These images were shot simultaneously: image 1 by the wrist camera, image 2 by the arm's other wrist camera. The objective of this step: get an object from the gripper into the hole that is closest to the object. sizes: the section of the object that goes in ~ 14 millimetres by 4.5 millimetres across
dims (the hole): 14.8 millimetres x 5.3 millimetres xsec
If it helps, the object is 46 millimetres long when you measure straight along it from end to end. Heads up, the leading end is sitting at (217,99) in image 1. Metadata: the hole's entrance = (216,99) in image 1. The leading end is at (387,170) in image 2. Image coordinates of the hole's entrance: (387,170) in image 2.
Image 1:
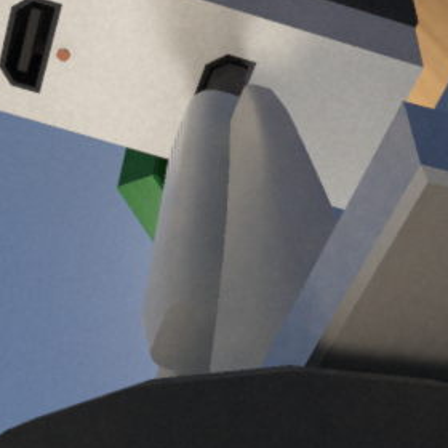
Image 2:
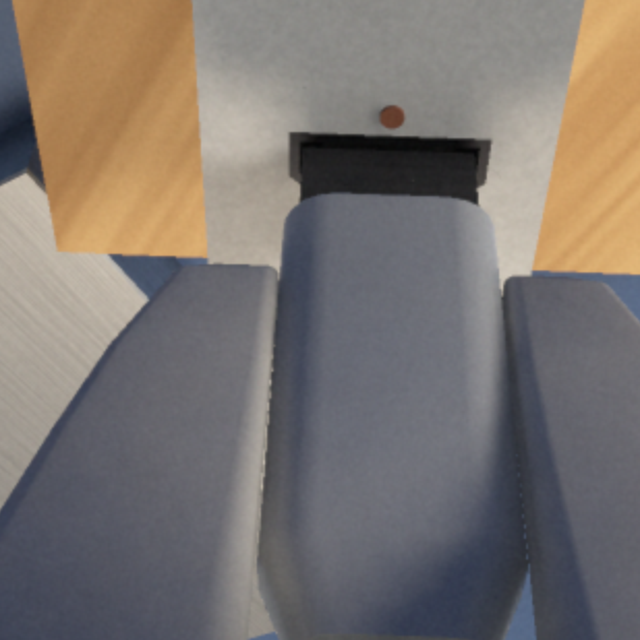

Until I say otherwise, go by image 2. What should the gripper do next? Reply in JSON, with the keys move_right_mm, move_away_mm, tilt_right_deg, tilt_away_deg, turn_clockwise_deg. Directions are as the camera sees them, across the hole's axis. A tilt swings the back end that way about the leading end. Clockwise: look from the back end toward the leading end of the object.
{"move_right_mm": 0.1, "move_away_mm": 0.1, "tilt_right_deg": 0, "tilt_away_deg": 0, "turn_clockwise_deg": 0}
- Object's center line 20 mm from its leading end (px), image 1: (207,186)
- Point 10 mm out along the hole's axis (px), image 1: (212,139)
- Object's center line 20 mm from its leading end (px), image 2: (388,342)
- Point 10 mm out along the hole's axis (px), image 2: (388,249)
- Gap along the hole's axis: 0 mm
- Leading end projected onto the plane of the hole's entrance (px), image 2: (387,169)
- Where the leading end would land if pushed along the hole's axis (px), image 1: (217,99)
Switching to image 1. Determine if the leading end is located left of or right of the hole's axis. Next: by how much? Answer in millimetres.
0 mm
